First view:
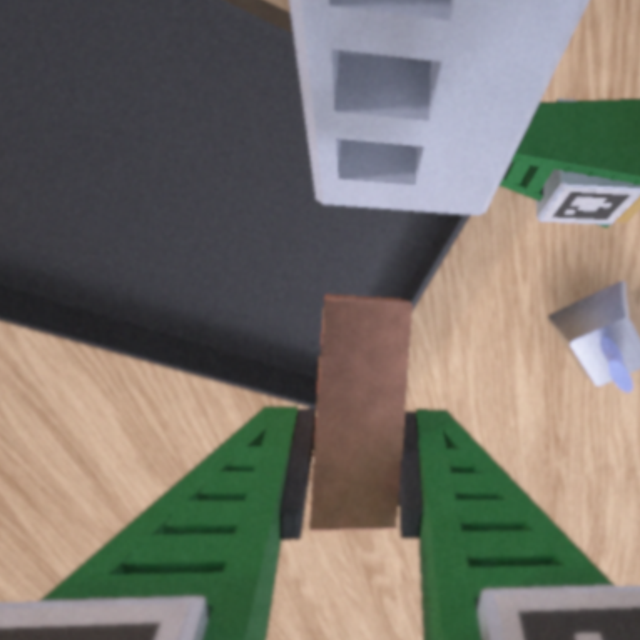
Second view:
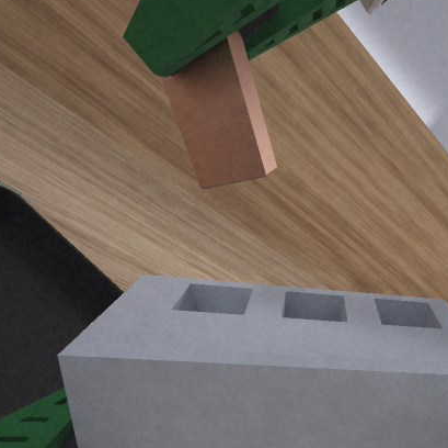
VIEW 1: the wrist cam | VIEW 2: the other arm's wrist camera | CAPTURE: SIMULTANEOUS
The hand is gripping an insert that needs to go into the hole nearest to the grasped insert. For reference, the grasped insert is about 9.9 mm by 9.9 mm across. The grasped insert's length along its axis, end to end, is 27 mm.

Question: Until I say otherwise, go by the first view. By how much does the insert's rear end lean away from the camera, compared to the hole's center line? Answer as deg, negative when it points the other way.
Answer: 18

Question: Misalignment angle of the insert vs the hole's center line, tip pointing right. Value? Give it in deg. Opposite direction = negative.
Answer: 1

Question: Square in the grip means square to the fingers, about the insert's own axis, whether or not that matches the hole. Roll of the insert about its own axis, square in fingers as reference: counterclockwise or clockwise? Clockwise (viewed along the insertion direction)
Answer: clockwise

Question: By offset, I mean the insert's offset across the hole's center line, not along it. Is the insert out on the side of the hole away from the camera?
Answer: No

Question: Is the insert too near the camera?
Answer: Yes

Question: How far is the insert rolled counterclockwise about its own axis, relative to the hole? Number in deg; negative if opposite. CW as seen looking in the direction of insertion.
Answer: -4
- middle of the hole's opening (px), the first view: (379, 163)
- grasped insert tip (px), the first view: (366, 298)
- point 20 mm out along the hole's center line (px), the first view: (372, 303)
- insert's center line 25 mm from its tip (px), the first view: (352, 501)
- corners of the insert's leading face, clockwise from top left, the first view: (324, 294), (401, 299), (413, 303), (325, 297)
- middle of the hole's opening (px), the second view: (215, 298)
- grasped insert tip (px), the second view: (242, 178)
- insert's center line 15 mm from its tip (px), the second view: (207, 69)
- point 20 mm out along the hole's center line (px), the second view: (212, 180)
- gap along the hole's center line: 21 mm
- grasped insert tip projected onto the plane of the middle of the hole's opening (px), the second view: (241, 298)
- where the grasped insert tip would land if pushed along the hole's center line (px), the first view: (374, 147)
